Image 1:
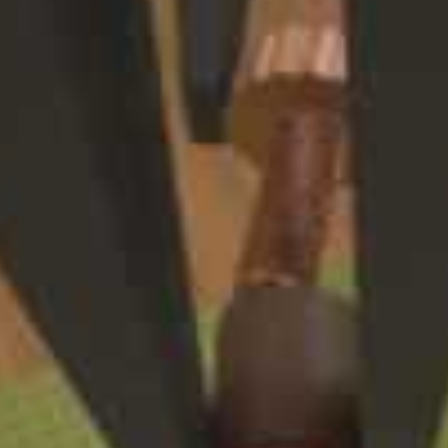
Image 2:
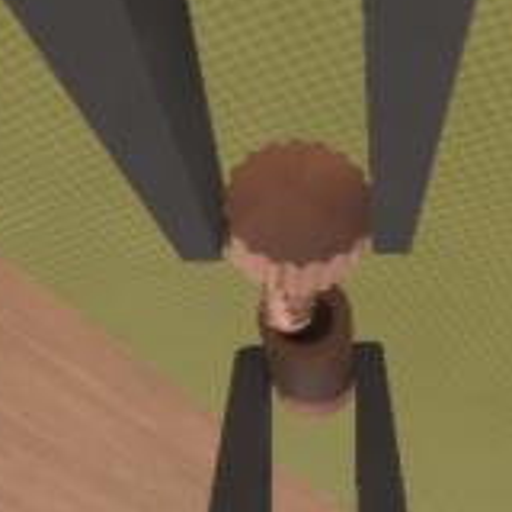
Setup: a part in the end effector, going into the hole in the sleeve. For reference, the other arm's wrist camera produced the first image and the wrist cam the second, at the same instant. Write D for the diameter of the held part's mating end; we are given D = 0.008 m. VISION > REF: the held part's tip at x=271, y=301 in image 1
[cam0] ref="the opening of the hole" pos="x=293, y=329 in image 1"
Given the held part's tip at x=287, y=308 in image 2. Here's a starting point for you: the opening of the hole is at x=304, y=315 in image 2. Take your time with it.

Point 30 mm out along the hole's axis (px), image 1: x=304, y=106
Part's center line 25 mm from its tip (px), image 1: x=315, y=114
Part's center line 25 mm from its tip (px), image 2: x=296, y=218
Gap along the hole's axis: 3.2 mm
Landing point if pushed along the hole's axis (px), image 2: x=289, y=318
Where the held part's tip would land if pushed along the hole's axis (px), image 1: x=269, y=327

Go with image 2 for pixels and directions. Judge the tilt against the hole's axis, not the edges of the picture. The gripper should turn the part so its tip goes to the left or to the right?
So the tip goes to the right.

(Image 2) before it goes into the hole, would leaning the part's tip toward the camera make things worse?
no

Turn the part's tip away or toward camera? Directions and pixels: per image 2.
toward

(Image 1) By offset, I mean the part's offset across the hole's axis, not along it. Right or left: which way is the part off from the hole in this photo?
It's off to the left.

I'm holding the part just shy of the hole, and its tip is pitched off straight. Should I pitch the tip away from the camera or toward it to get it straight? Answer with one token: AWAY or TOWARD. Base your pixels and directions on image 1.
TOWARD
